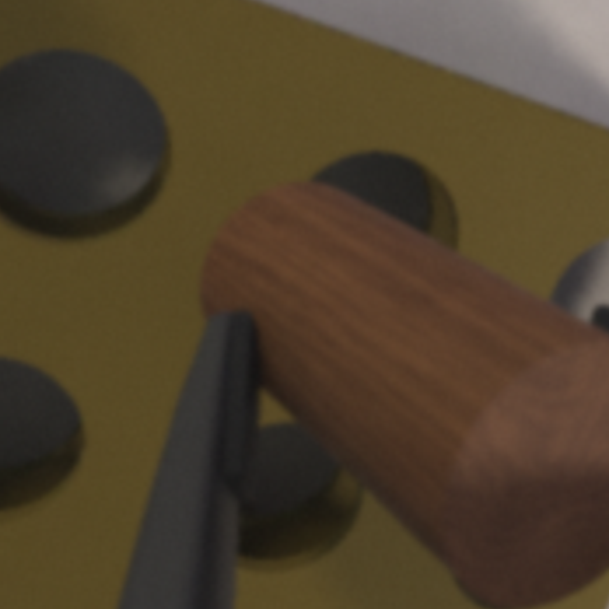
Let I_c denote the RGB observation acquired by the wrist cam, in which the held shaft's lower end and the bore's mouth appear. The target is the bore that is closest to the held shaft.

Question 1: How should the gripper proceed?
Swing the held shaft's tail end 15° to the left, pivoting on its tip. Shift the held shaft 17 mm to the right and 2 mm toward the bottom of the picture. Then push it straight in.
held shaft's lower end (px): [295, 279]
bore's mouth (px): [372, 240]
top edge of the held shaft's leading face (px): [292, 182]
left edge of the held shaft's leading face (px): [200, 297]
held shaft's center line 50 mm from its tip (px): [492, 423]
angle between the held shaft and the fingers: 50°
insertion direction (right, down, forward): [-0.27, -0.34, 0.90]
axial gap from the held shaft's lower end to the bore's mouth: 23 mm
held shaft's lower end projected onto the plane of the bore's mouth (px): [272, 234]
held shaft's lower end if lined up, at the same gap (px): [408, 284]
